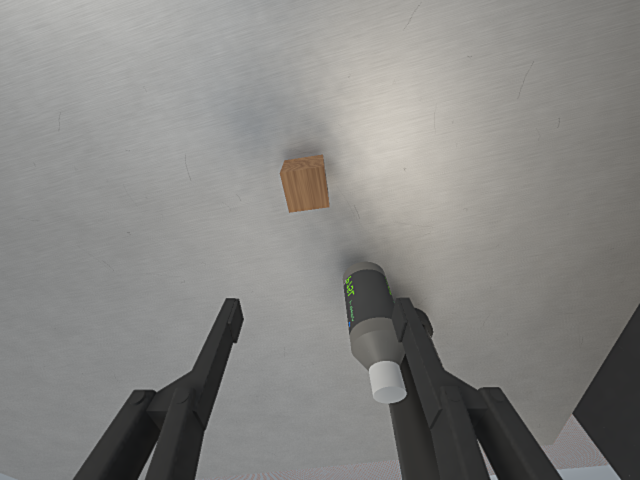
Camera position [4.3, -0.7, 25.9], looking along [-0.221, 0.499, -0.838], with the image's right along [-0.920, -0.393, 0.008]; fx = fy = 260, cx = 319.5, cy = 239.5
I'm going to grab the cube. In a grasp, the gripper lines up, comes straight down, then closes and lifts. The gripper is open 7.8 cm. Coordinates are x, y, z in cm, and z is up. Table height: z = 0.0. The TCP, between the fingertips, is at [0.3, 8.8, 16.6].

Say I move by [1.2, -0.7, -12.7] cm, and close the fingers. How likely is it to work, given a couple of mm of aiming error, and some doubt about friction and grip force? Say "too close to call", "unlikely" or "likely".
too close to call
